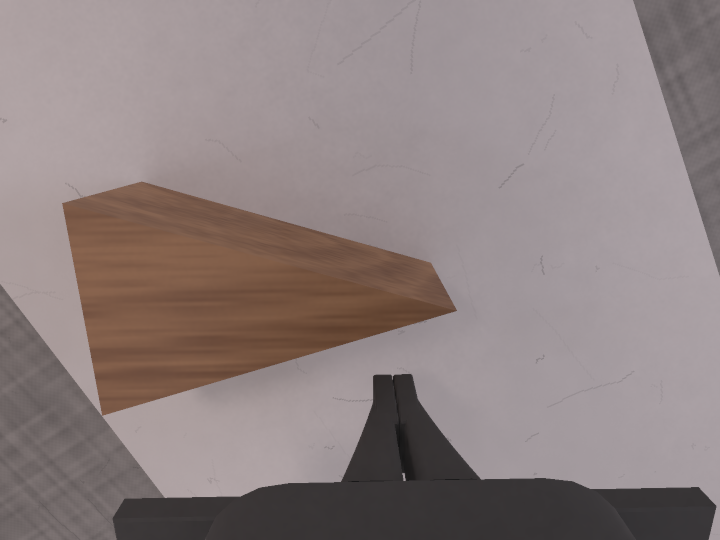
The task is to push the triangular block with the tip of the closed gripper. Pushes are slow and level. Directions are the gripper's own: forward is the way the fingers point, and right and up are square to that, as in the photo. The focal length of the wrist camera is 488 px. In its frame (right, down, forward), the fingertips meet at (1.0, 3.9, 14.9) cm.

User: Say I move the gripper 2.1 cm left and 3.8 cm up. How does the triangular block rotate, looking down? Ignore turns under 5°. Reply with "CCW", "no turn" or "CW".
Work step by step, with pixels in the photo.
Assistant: The push goes from (392, 396) to (318, 278).
In the photo, it goes mostly up.
The center of mass is at (230, 286). Projected to the push's height, it's at (227, 289).
The push's line passes right of the center of mass.
Pushing up, right of the center of mass, turns it counterclockwise.
Answer: CCW

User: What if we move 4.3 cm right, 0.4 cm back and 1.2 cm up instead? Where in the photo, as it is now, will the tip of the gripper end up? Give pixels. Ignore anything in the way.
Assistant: (542, 364)

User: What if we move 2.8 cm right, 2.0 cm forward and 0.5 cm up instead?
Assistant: (471, 351)

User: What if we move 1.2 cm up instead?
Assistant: (392, 362)
